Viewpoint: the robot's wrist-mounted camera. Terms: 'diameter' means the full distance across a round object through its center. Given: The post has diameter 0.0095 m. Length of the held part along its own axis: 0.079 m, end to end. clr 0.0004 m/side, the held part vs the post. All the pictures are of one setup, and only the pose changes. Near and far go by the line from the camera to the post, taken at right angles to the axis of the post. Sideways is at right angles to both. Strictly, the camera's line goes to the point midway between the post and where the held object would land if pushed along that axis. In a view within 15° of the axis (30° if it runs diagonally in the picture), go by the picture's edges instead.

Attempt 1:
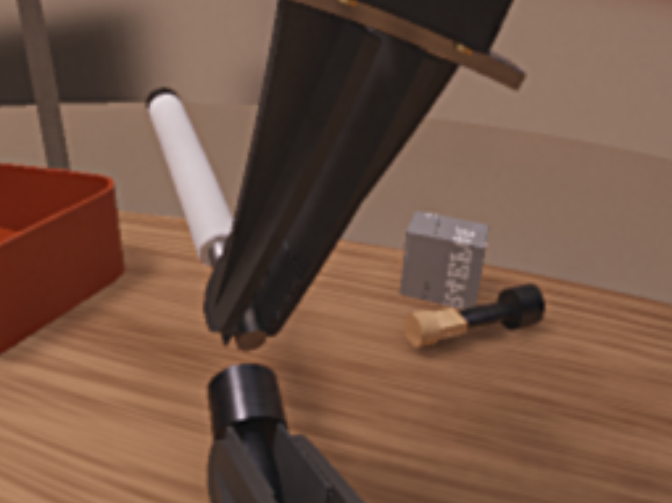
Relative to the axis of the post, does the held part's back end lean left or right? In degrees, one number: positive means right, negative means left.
-4

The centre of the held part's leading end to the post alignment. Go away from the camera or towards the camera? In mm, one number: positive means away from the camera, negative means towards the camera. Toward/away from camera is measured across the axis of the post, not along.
-3.9

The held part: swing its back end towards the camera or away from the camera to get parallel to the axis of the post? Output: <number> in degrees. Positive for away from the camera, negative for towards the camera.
3

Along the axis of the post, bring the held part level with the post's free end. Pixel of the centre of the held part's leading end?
[233, 354]

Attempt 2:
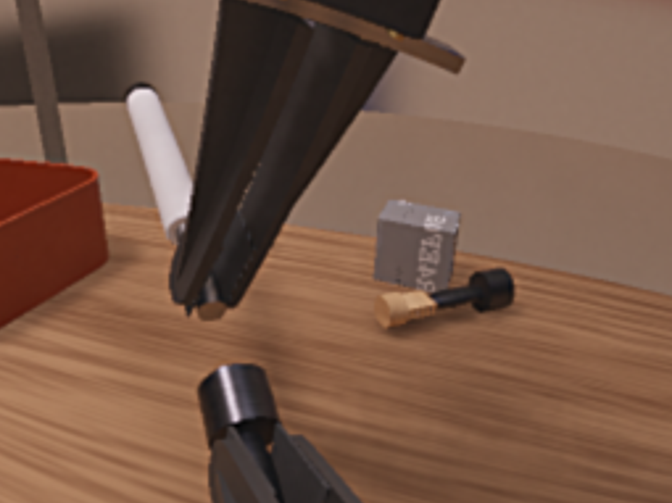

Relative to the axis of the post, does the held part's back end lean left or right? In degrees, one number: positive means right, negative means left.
0

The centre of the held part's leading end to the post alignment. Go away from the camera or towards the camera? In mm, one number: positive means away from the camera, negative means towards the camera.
0.0

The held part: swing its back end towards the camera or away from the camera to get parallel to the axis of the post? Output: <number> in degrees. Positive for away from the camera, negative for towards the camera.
0

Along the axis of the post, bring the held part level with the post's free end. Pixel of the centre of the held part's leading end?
[211, 311]

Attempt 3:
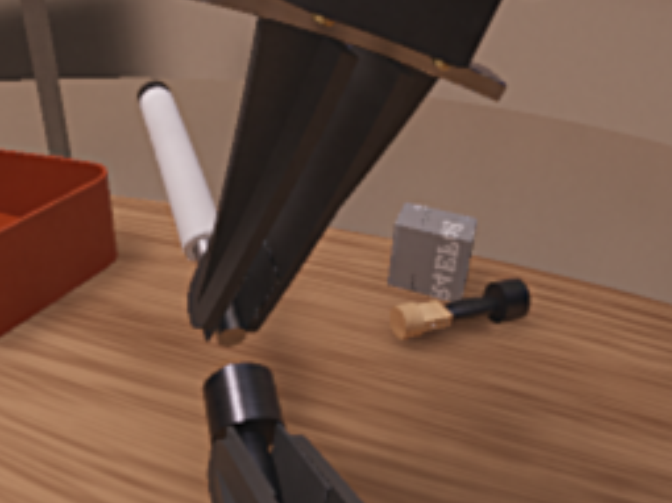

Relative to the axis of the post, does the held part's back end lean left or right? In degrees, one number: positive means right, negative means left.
-2

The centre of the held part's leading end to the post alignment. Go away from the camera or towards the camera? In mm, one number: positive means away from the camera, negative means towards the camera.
2.1

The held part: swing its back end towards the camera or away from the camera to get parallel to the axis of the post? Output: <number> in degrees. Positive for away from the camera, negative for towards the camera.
2

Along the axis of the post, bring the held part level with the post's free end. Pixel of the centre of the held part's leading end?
[225, 335]

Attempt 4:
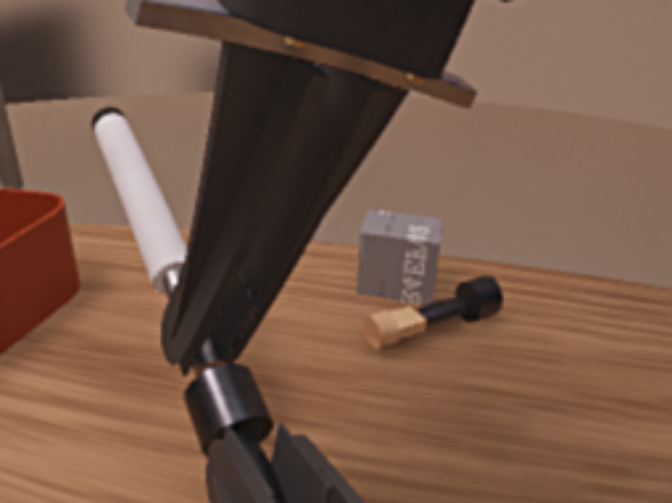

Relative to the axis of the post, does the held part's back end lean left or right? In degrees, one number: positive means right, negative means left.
2

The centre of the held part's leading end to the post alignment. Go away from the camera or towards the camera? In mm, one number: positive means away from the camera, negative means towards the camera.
3.6

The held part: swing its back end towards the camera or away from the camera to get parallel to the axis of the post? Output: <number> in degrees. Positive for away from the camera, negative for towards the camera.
-1

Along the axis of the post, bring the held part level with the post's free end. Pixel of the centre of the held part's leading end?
[209, 364]
